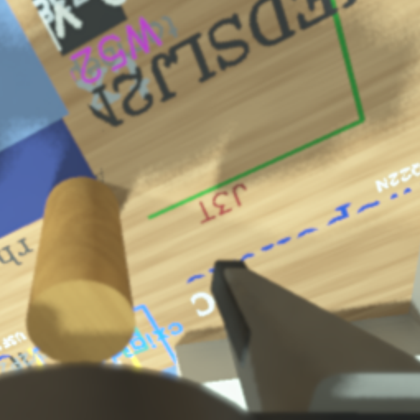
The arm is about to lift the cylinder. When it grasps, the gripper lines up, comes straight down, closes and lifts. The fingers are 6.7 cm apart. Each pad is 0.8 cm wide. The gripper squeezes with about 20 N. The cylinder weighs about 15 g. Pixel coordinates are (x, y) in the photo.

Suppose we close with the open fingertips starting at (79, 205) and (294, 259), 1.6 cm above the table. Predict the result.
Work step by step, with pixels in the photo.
Way in: a finger hits the cylinder at (67, 304).
Answer: A finger hits the cylinder on the way in.
